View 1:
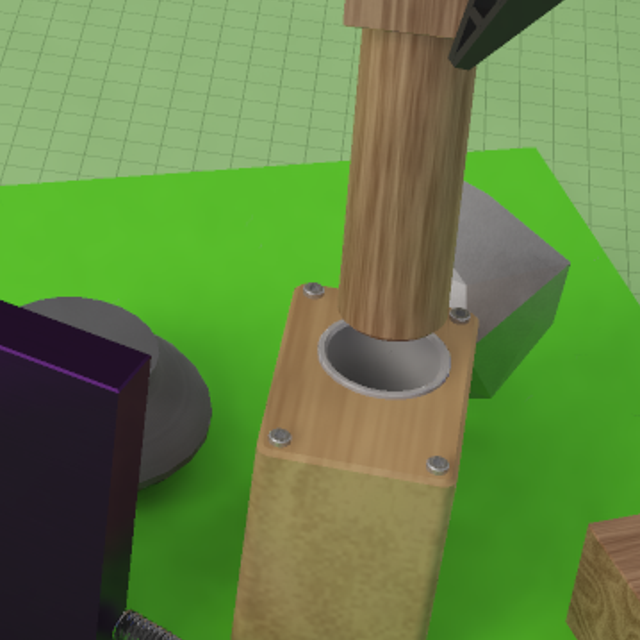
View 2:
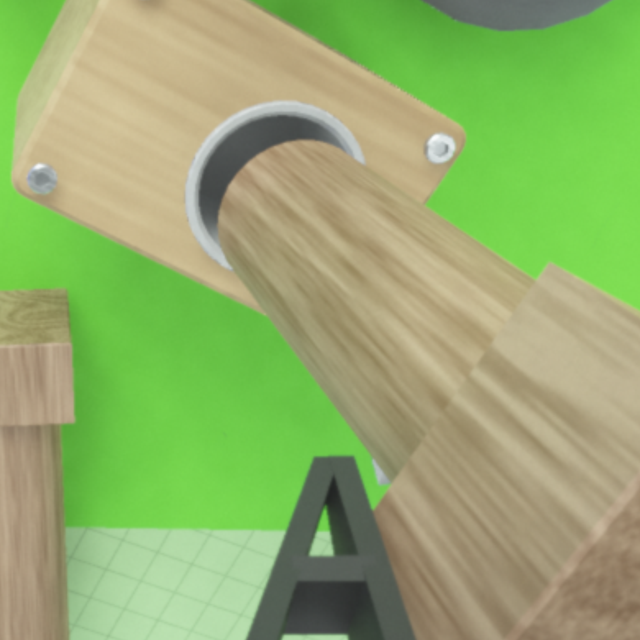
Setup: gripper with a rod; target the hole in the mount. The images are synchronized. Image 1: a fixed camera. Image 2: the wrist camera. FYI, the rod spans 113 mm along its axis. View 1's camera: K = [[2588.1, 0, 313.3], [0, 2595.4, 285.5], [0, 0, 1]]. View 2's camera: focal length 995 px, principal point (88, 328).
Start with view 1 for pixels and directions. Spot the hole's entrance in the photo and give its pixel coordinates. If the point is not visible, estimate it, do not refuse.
(384, 353)

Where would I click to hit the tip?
(391, 315)

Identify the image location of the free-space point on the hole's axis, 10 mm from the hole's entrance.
(389, 323)

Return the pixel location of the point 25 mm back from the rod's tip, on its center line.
(400, 233)

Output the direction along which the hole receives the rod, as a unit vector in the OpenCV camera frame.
[-0.12, 0.81, 0.58]

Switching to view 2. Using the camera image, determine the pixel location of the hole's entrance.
(277, 194)

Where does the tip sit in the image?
(292, 216)

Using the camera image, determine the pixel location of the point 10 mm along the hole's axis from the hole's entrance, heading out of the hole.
(288, 210)

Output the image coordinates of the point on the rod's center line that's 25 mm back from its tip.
(341, 262)

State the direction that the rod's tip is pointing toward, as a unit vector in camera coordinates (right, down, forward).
[-0.13, -0.40, 0.91]

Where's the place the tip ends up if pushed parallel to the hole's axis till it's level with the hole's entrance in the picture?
(277, 195)

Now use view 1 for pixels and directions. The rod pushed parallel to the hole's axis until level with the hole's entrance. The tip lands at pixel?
(385, 352)

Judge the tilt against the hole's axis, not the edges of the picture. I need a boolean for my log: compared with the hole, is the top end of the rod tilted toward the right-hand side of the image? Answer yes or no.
no

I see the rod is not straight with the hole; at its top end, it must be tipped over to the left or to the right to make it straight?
It must be tipped to the right.

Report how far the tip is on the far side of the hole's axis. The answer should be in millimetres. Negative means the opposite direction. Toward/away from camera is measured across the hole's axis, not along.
0

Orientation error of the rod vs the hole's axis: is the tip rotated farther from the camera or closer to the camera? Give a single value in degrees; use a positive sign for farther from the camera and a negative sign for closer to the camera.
-3
